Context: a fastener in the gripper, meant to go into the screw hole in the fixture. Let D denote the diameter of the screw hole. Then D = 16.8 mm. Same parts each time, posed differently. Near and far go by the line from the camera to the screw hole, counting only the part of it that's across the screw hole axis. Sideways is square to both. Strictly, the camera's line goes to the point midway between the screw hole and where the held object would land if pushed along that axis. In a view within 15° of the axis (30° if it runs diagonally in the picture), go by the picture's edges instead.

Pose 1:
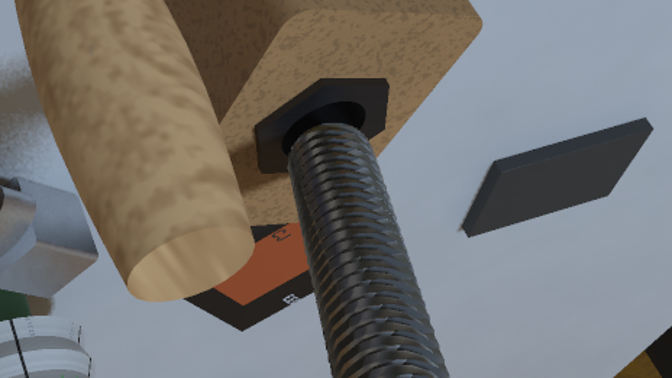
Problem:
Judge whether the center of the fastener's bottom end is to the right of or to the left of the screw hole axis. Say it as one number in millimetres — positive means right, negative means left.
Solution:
-1.2
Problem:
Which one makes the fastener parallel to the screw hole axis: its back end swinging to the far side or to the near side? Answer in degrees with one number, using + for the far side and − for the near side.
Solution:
+29
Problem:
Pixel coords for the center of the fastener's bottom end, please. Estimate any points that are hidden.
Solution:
(329, 157)
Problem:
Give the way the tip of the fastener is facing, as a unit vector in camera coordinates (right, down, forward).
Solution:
[0.01, -0.52, 0.85]
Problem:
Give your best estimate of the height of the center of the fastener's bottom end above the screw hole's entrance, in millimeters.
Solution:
4.3 mm

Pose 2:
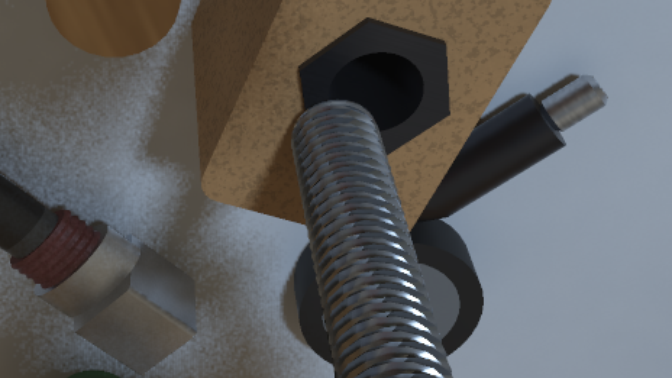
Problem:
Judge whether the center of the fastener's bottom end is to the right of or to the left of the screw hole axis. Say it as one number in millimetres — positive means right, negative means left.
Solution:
-9.1
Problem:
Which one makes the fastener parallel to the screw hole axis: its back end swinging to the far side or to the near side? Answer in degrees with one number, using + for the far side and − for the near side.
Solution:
0
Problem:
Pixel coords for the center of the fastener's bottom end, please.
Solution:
(333, 133)
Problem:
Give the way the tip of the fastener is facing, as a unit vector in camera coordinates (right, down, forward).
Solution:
[0.01, -0.58, 0.82]
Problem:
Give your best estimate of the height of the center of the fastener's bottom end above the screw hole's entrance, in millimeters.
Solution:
0.1 mm

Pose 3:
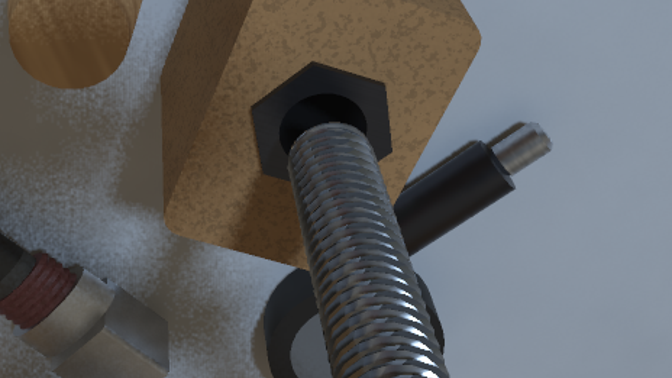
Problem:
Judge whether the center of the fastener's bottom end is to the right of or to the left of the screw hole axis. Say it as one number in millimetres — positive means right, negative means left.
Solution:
0.0
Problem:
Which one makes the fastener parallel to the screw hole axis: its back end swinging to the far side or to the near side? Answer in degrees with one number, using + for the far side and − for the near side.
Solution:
0
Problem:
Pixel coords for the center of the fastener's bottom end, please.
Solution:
(329, 157)
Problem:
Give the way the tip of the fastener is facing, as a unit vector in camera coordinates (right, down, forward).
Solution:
[0.01, -0.52, 0.85]
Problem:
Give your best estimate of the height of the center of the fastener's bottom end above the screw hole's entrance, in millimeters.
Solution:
9.1 mm

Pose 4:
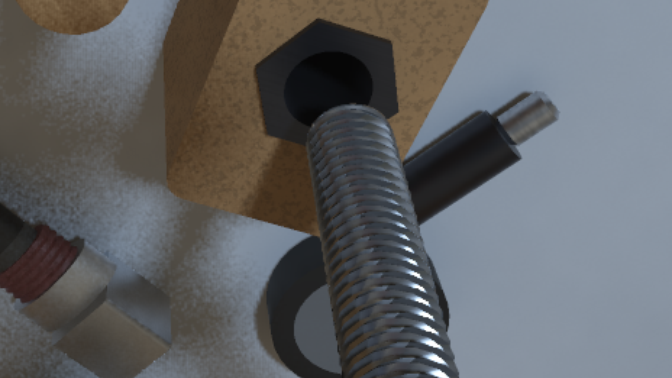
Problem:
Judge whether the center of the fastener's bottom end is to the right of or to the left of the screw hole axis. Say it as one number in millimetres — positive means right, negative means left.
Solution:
+1.1
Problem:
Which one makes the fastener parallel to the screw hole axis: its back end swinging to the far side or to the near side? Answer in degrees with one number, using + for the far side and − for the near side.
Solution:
-2
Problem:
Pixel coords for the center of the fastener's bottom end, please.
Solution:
(349, 137)
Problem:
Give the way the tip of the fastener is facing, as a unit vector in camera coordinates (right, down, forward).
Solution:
[0.05, -0.57, 0.82]
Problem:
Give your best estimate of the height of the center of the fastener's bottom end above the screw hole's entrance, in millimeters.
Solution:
10.8 mm

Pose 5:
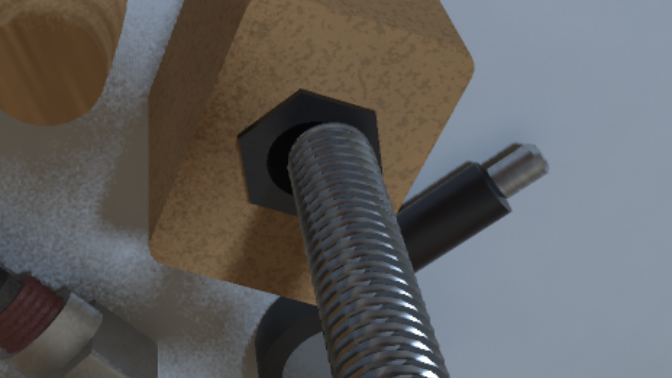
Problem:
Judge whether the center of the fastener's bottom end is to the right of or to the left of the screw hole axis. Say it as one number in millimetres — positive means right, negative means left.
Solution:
+3.4
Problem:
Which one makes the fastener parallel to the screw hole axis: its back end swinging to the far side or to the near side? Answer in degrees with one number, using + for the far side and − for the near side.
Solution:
0
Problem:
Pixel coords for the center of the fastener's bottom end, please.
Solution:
(329, 157)
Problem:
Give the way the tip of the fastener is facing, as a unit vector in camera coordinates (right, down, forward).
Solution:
[0.01, -0.52, 0.85]
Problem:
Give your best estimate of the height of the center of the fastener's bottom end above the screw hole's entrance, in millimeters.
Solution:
1.1 mm
